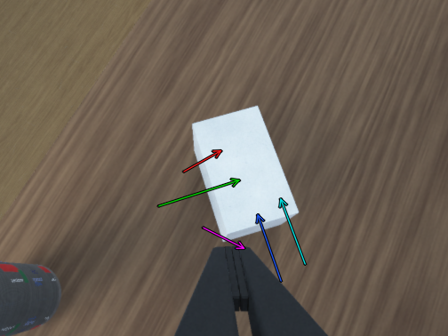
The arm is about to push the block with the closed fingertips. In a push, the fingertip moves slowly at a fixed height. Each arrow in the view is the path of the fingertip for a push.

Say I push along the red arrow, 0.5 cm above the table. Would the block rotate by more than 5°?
Yes.
